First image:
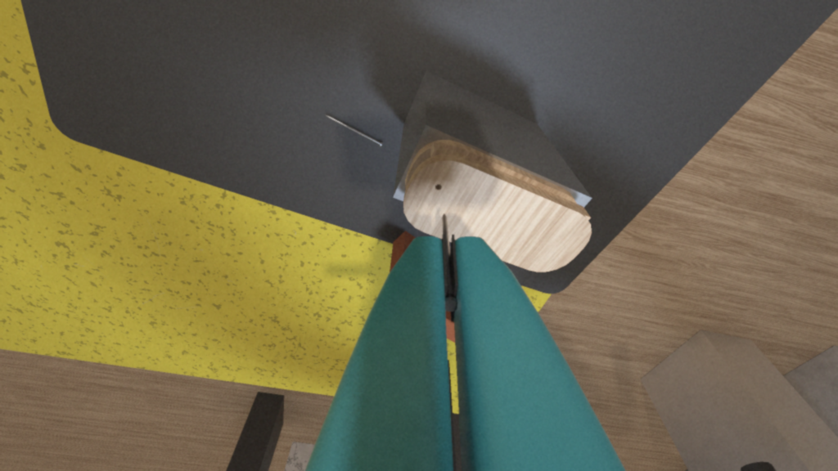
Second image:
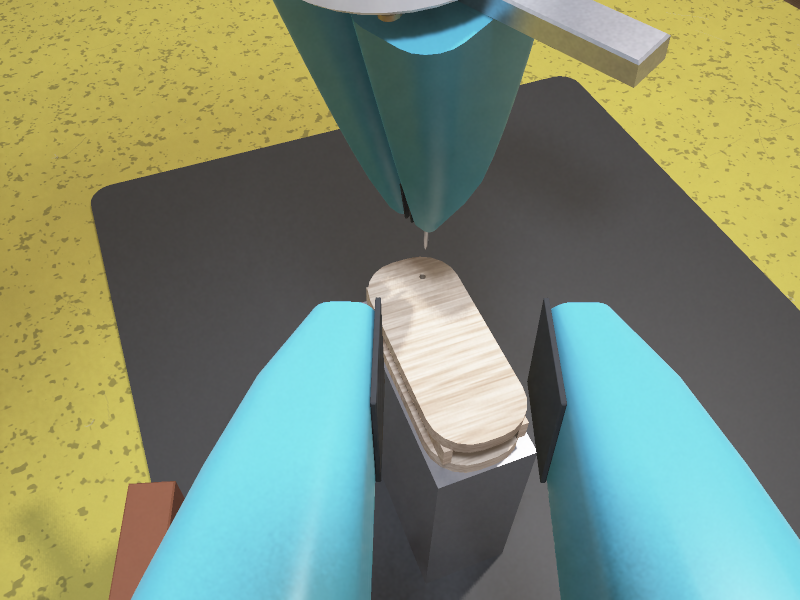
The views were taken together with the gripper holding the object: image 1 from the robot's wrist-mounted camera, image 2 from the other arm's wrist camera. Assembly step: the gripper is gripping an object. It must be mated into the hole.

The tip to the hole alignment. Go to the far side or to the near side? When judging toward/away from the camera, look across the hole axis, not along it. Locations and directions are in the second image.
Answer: Far side
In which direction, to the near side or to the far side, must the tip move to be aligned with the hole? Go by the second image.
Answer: Far side
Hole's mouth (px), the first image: (438,187)
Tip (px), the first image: (444,213)
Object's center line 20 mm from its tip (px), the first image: (446,252)
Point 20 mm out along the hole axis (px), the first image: (440,218)
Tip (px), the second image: (425,249)
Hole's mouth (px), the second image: (422,276)
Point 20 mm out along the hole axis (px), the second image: (424,237)
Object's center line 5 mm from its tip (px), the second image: (426,238)
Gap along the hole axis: 15.9 mm
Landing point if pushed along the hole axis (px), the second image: (423,280)
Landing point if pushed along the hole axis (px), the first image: (442,189)
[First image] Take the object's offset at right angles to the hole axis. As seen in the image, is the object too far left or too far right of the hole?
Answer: Too far right
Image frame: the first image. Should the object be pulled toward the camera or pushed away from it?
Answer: pulled
